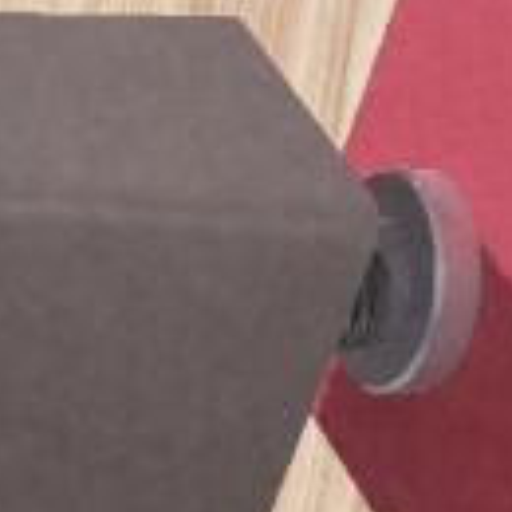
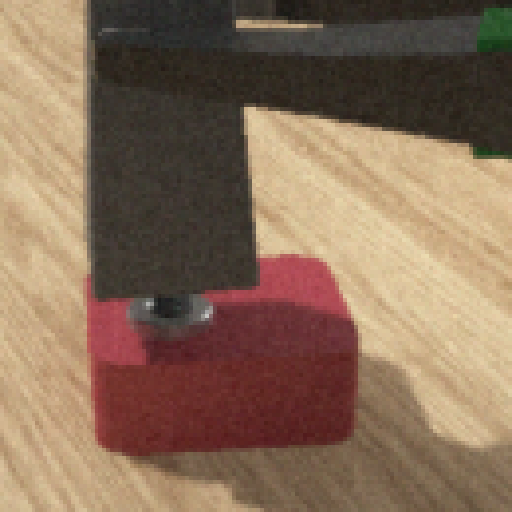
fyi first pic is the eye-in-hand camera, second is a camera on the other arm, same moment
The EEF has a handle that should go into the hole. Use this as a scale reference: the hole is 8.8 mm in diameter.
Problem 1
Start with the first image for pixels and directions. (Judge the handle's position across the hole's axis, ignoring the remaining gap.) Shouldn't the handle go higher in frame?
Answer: Yes
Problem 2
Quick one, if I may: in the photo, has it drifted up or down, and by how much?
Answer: Down, 1.5 mm
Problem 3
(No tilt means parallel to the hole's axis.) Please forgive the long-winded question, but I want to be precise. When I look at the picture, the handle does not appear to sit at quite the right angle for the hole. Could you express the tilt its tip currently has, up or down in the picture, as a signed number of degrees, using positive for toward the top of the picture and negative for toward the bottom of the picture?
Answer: -2°
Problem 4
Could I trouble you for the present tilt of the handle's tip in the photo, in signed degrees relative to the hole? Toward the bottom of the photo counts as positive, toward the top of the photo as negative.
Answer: +2°
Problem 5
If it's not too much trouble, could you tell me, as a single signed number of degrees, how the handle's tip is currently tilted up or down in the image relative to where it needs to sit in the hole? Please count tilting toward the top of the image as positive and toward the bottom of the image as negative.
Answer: -2°
